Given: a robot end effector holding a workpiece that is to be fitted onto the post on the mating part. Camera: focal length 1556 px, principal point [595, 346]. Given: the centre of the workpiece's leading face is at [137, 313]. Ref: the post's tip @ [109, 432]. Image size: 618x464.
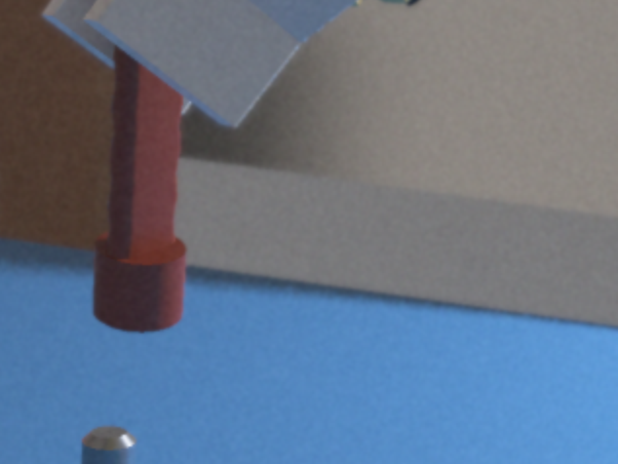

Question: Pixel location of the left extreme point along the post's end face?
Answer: [91, 431]
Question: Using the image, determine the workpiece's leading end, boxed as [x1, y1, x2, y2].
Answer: [92, 294, 182, 333]
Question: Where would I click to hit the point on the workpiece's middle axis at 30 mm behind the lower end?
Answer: [148, 100]
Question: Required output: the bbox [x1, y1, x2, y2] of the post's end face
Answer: [91, 426, 126, 438]
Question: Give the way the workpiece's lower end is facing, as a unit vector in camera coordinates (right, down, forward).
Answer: [-0.17, 0.88, 0.44]
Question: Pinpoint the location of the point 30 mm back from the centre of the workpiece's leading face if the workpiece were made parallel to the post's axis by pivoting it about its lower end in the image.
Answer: [142, 90]
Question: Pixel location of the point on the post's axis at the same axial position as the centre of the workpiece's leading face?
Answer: [111, 317]
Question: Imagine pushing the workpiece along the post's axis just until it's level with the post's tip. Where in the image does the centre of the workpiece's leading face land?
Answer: [135, 426]
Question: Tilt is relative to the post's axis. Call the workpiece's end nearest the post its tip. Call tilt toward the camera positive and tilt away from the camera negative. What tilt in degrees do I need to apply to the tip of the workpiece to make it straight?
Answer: +10°
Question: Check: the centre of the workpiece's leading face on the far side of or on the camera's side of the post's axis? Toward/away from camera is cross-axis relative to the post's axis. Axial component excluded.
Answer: Far side
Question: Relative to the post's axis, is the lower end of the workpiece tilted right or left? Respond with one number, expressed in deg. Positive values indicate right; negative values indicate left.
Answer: -1
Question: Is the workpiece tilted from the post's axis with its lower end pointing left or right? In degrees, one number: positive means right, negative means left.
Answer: -1
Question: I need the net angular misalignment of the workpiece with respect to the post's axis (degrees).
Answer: 10°
